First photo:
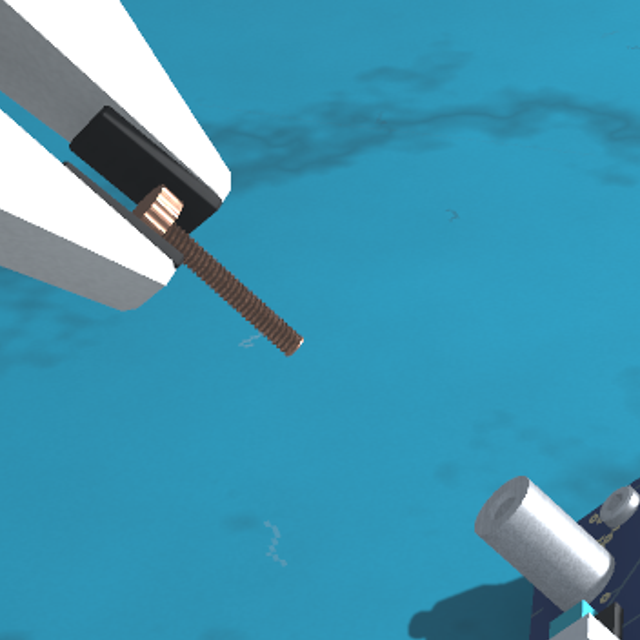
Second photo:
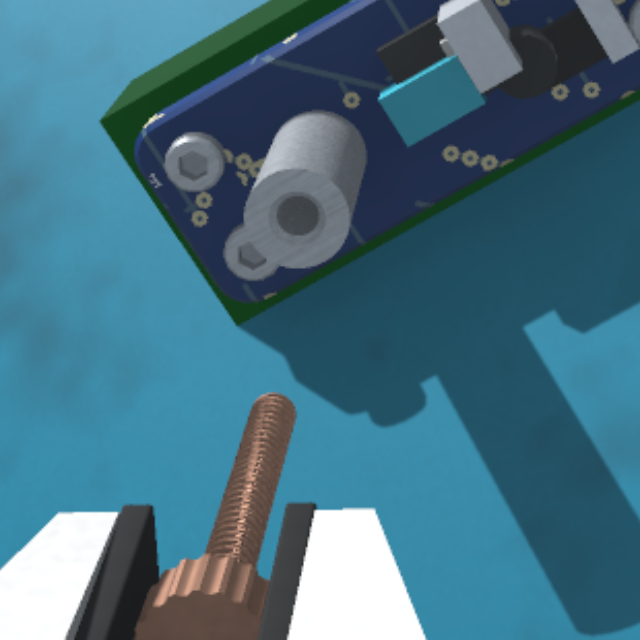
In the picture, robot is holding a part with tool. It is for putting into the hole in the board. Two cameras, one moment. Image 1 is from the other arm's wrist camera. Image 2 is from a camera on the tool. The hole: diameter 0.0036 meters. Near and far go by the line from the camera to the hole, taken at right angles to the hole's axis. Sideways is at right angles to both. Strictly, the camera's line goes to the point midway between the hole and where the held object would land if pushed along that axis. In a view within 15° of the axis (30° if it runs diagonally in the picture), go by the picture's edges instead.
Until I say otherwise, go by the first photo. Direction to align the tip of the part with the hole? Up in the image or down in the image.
up
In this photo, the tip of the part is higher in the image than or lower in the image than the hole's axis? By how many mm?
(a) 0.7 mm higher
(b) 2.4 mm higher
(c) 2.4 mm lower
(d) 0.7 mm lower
c
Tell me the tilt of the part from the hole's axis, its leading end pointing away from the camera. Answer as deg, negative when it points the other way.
0
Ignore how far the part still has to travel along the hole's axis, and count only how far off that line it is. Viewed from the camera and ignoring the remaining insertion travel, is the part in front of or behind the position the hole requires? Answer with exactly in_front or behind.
in_front
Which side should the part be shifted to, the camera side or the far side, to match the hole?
The far side, 1.7 mm.
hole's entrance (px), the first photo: (501, 505)
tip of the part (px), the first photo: (295, 347)
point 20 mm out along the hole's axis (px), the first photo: (383, 398)
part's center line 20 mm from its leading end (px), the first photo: (164, 229)
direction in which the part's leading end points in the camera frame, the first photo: [0.71, 0.61, 0.37]
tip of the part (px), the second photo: (274, 412)
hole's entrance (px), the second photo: (296, 218)
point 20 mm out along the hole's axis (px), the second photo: (259, 326)
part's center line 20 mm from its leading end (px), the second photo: (215, 611)
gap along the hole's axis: 32.5 mm
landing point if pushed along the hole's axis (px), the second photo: (331, 216)
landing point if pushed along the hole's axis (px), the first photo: (491, 524)
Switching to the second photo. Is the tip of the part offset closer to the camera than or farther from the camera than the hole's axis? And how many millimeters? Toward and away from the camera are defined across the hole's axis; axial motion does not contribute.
closer, 1.1 mm
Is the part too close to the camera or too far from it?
Too close
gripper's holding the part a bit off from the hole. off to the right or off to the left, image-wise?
to the right
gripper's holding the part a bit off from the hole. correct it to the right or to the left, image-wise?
to the left
